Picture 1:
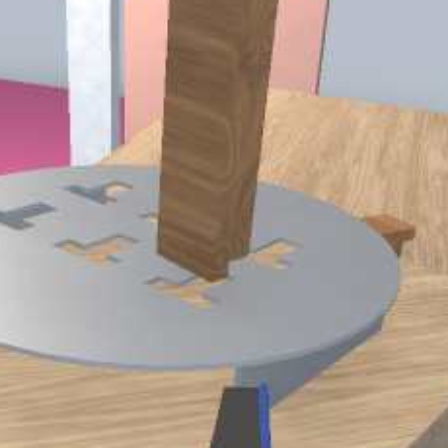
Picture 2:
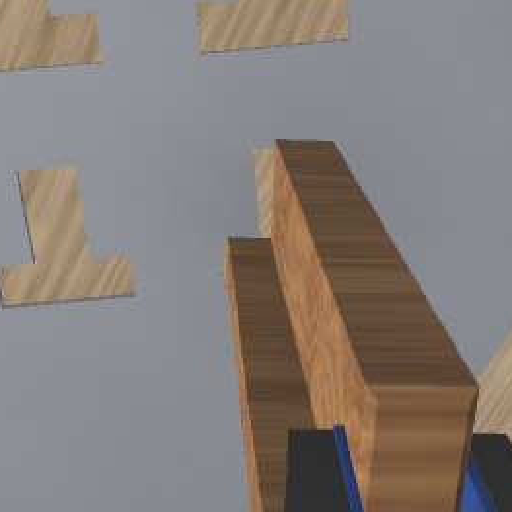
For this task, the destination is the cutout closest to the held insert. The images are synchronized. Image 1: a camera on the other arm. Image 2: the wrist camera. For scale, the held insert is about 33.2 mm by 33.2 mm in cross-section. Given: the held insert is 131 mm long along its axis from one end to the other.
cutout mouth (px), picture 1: [198, 283]
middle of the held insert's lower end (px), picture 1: [211, 260]
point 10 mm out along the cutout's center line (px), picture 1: [200, 262]
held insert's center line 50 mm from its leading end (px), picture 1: [221, 145]
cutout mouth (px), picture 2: [287, 216]
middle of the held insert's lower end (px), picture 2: [299, 210]
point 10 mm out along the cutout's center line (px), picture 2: [289, 229]
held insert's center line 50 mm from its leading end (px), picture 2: [325, 283]
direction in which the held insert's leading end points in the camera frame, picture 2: [-0.06, -0.45, 0.89]
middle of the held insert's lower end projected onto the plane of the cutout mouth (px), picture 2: [296, 198]
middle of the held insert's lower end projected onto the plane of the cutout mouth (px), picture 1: [209, 282]
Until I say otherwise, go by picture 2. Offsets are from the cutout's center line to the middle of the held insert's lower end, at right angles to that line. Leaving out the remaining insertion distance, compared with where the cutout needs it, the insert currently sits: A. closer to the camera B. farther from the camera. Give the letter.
A
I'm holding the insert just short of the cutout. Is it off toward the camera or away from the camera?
It's off toward the camera.
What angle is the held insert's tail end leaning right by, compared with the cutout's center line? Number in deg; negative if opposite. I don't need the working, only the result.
2
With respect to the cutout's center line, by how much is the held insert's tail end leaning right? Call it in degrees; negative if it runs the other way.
2
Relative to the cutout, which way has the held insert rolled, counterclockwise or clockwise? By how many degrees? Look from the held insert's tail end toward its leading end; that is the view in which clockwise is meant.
clockwise, 7°
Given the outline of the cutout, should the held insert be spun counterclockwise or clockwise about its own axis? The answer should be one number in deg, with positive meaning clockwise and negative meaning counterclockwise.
-7
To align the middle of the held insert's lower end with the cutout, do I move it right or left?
left
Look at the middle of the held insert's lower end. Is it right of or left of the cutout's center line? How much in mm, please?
right, 3 mm
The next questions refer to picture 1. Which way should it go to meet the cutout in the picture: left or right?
Left
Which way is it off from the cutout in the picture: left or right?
Right
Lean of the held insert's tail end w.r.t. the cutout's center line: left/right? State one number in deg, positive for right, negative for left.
1
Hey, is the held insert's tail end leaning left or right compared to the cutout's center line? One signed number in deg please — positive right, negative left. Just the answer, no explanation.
1
